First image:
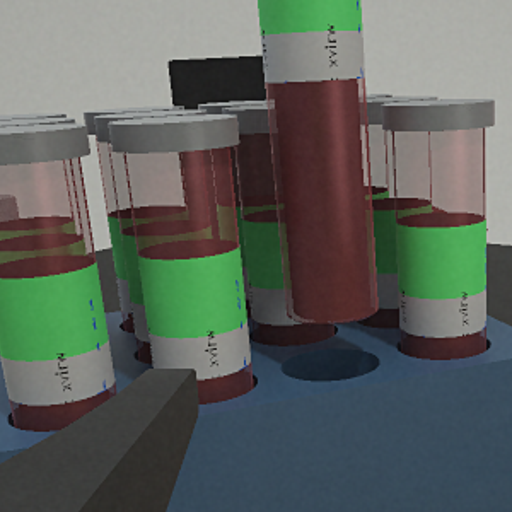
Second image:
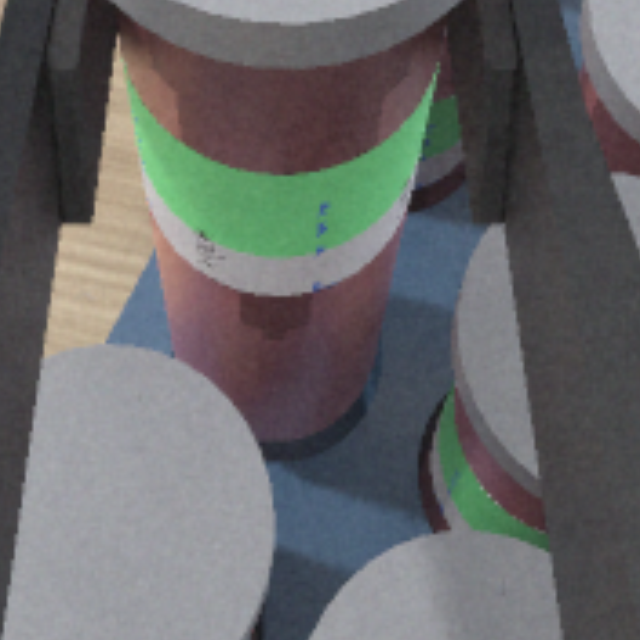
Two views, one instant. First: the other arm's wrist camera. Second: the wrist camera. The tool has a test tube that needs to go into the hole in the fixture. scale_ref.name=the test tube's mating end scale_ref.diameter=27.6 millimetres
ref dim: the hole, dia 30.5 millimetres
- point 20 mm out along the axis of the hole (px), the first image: [326, 300]
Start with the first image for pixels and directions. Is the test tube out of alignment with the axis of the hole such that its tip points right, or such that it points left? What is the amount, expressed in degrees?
0 deg
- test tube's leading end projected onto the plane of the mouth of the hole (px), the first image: [335, 362]
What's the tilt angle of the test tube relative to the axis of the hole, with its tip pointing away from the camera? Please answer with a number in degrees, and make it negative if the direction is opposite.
0
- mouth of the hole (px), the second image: [277, 349]
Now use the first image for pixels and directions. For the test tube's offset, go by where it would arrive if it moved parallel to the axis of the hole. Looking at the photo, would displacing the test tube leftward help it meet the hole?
Yes
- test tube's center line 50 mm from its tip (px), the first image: [319, 143]
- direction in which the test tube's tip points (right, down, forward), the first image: [0.05, 0.94, 0.34]
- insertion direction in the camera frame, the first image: [0.04, 0.94, 0.34]
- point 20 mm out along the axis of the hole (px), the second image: [278, 310]
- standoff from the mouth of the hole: 15.7 mm
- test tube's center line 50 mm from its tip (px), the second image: [277, 212]
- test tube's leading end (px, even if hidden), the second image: [274, 334]
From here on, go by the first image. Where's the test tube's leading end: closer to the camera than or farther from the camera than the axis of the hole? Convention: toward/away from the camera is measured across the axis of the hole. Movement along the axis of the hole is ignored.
farther
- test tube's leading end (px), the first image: [332, 313]
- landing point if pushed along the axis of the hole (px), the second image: [274, 363]
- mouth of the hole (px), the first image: [330, 364]
